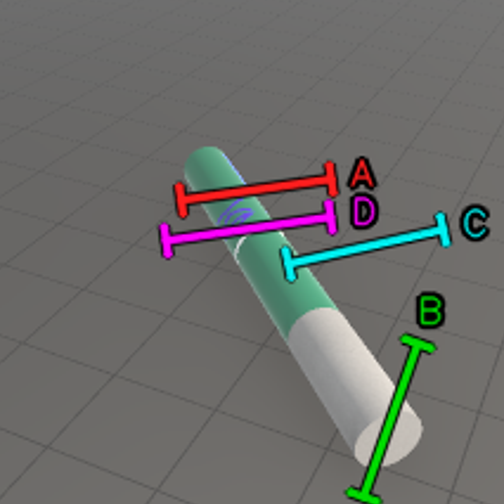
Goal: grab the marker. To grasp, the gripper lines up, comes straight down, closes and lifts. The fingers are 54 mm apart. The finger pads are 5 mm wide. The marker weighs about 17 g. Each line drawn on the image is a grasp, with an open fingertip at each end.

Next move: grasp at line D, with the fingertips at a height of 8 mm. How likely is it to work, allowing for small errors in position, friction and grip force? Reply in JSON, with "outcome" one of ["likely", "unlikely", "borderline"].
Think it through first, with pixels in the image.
Open fingertips: (166, 240) and (330, 217)
Way in: clear.
The fingers overlap it by 8 mm from their tips.
Width at the pads: 15 mm
Once gripped, the pads press on it head-on.
Weight: about 17 g
Center of mass: (276, 273), 26 mm horizontally from the middle of where it's gripped
The pads can hold that.
Answer: {"outcome": "likely"}
